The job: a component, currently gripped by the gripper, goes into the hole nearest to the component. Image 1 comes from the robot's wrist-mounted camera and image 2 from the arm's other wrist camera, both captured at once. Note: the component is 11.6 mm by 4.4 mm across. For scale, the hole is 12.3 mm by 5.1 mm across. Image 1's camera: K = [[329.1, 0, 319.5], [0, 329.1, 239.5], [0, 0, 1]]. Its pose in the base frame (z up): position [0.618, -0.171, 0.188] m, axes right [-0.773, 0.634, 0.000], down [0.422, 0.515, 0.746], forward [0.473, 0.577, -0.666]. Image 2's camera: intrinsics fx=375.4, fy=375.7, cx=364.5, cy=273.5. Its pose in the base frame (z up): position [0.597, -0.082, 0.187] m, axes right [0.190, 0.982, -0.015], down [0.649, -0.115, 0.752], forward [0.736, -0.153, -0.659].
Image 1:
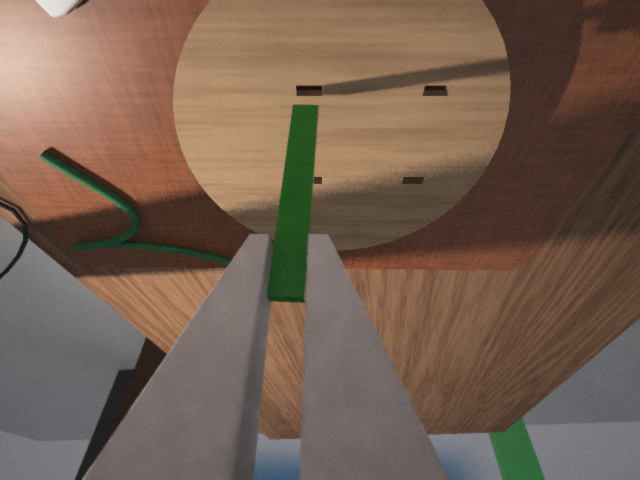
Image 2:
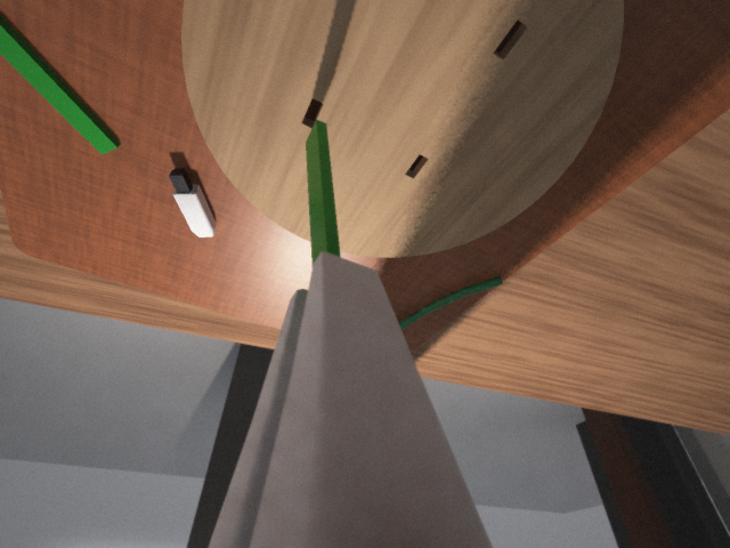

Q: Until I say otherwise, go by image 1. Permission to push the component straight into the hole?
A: No. Swing the component's back end 10.5° toward the viewer, pivoting on its tip. Shift the component 1 mm to the right and 3 mm toward the viewer. Then slide it straight in.

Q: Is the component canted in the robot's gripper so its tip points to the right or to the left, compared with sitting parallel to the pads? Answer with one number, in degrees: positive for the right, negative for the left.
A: 2.6
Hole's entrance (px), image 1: [309, 90]
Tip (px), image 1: [305, 108]
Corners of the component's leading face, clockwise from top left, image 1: [292, 104], [318, 104], [318, 113], [293, 112]
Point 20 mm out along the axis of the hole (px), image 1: [308, 111]
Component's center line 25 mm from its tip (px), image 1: [301, 147]
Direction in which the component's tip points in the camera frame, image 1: [0.04, -0.85, 0.52]
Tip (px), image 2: [315, 133]
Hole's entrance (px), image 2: [312, 113]
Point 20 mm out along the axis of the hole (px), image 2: [306, 138]
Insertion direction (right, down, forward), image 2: [0.01, -0.75, 0.66]
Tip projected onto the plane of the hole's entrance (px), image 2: [318, 120]
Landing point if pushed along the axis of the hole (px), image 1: [306, 97]

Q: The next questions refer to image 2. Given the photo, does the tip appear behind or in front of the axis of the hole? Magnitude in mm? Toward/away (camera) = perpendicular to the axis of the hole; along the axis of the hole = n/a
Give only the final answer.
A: 2 mm behind

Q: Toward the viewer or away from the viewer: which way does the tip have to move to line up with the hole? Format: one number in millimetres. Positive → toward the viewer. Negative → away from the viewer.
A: 2
